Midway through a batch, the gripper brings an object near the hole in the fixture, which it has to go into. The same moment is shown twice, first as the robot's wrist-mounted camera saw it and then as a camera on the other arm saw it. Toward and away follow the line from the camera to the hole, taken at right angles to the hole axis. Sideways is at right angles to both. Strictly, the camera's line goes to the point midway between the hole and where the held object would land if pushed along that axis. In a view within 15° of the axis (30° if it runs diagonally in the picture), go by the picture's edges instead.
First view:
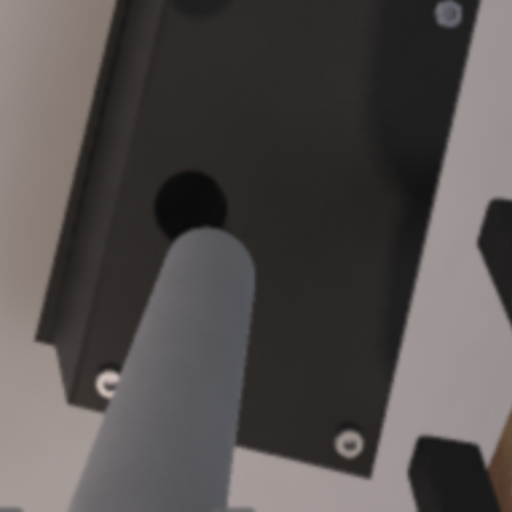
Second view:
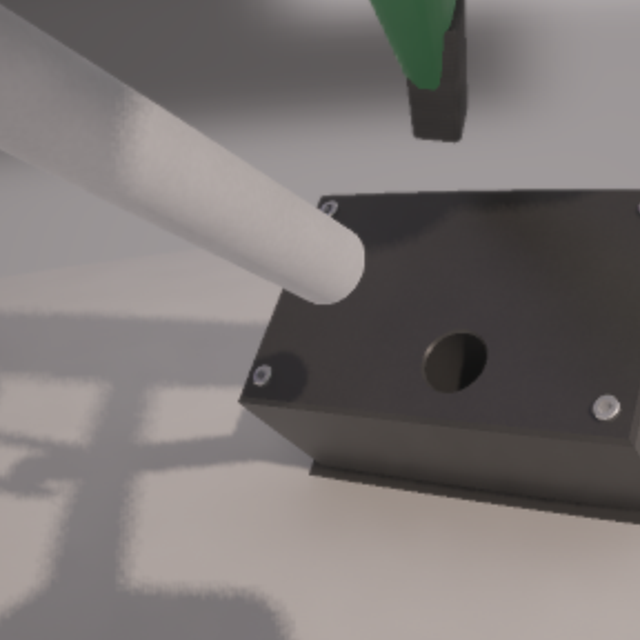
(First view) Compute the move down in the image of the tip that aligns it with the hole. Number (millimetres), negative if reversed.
1.8
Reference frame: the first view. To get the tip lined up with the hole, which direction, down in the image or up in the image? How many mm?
Down, 1.8 mm
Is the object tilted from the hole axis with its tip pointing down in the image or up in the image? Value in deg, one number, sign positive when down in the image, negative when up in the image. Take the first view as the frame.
0.4
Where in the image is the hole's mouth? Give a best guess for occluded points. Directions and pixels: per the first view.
(192, 208)
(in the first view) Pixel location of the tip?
(209, 273)
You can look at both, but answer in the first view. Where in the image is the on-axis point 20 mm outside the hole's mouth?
(219, 244)
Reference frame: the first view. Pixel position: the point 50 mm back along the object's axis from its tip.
(166, 441)
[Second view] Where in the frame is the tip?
(329, 265)
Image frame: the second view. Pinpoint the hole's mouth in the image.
(454, 360)
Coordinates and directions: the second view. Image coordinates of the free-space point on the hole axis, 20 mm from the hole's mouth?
(404, 301)
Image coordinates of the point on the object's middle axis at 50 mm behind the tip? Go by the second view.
(70, 118)
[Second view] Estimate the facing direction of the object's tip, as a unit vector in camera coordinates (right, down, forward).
[0.36, 0.18, 0.92]
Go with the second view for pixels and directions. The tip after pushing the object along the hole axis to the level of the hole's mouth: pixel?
(442, 389)
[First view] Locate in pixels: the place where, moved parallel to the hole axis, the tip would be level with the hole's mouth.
(158, 197)
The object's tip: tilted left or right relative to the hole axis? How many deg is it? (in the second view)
Right, 10.2 deg
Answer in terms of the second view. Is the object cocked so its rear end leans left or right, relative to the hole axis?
Left
